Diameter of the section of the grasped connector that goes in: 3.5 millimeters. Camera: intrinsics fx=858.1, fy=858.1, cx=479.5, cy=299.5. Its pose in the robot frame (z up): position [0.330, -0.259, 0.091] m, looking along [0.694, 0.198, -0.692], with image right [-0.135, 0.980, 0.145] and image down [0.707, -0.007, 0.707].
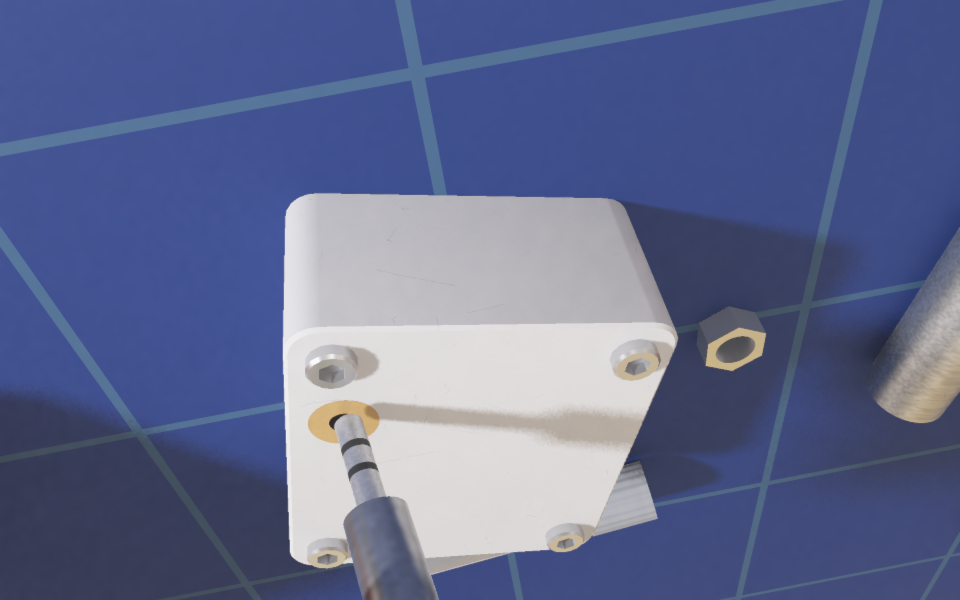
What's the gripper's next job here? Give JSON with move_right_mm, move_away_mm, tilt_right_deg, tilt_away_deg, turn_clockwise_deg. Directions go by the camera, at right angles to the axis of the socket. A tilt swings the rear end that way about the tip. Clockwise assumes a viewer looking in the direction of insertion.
{"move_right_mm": -0.5, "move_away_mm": 3.0, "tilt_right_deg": -11, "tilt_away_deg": 1, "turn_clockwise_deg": 0}
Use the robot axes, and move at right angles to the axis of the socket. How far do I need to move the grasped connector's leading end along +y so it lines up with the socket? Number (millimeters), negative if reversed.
-0.3
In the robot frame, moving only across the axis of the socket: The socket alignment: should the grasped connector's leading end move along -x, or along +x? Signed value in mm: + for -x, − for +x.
-3.0
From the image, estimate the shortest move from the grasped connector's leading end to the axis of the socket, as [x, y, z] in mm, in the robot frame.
[3.0, -0.3, 0.0]
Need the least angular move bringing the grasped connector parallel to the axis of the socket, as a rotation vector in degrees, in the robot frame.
[11, 2, 0]
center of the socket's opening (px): x=343, y=422
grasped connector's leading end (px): x=347, y=420
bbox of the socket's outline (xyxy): [329, 413, 358, 431]
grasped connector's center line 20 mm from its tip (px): x=390, y=563
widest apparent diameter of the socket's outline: 30 px
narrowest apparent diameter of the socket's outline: 18 px
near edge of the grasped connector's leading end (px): x=347, y=414
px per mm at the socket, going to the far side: 4.8
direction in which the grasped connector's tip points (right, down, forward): [-0.33, -0.67, 0.66]
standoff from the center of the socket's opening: 2.0 mm
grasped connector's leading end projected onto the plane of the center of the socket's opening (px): x=346, y=407
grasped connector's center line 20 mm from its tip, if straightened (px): x=354, y=571
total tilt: 10.9°
